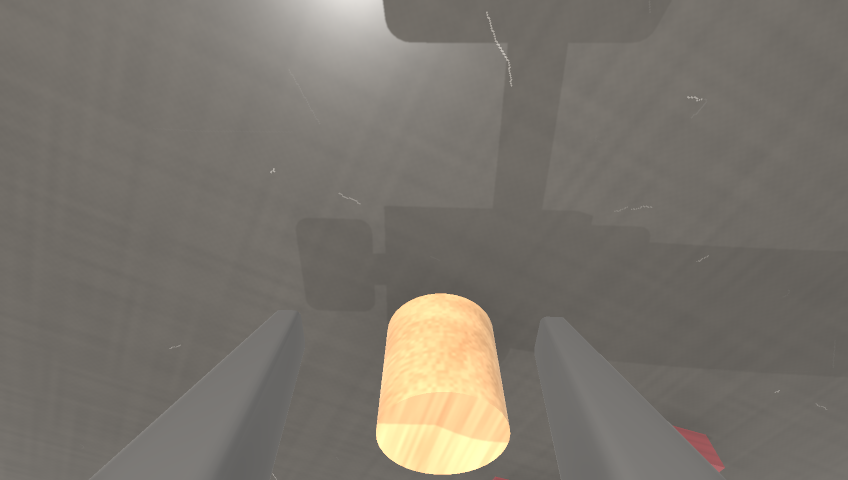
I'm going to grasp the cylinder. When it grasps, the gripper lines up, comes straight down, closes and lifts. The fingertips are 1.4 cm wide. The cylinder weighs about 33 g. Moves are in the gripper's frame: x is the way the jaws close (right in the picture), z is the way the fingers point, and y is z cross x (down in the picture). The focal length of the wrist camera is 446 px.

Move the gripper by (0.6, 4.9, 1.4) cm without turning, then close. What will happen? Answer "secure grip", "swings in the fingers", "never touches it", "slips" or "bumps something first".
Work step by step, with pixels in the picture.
Open fingertips: (347, 404) and (524, 409)
Their height above the table: 2.4 cm
Way in: clear.
The fingers overlap it by 1.9 cm from their tips.
Width at the pads: 3.9 cm
Once gripped, the pads press on it about 10° from head-on.
Weight: about 33 g
Center of mass: (441, 379), 1.1 cm horizontally from the middle of where it's gripped
The pads can hold that.
Answer: secure grip

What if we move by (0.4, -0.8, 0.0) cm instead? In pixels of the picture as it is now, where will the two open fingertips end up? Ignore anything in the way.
(314, 305) and (557, 311)

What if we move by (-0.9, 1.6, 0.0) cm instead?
(278, 370) and (496, 375)

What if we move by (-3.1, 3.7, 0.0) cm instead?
(217, 415) and (418, 420)

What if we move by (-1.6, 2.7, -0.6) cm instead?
(252, 414) and (470, 419)

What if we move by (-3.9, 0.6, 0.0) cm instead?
(161, 340) and (390, 346)

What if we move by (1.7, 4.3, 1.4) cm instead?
(376, 393) and (557, 398)

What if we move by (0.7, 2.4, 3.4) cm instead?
(352, 313) and (526, 317)
